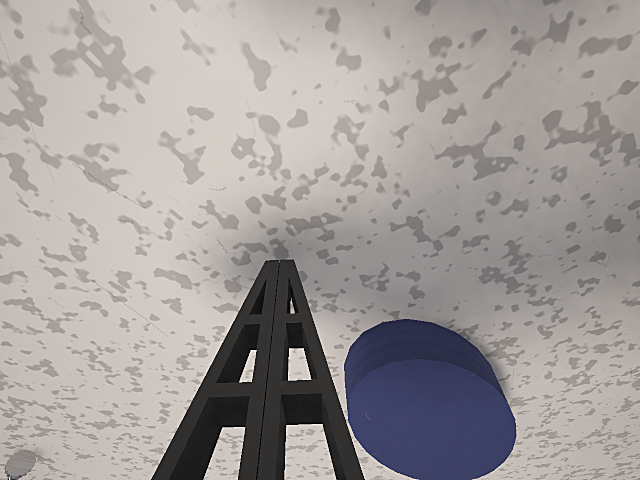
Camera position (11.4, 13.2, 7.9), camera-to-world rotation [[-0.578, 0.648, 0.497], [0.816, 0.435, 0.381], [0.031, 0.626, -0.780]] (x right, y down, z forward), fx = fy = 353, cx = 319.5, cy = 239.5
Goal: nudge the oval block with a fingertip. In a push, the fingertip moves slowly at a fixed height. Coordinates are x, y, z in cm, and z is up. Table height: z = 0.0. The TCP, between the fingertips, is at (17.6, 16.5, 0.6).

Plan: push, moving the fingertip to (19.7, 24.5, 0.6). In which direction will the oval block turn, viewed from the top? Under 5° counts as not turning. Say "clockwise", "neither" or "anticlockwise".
clockwise

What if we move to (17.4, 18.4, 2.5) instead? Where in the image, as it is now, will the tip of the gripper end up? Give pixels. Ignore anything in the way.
(345, 345)
